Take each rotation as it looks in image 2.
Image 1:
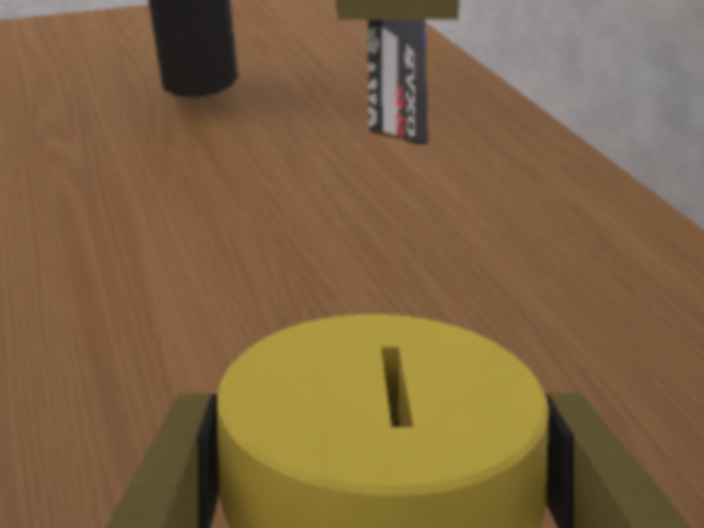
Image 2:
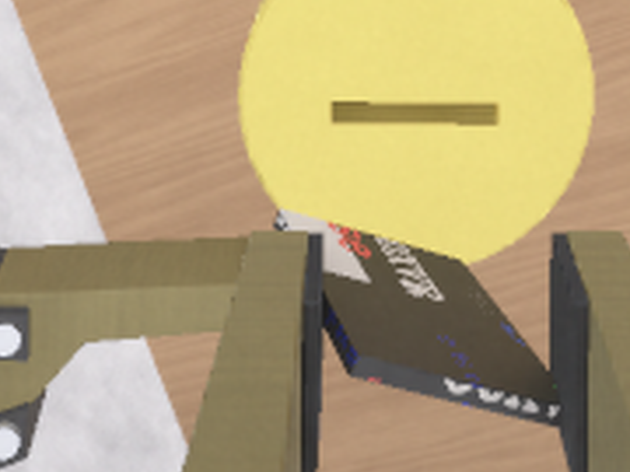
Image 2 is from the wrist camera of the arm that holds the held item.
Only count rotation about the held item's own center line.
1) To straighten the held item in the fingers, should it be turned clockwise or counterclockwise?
counterclockwise

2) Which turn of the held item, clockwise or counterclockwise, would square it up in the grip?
counterclockwise
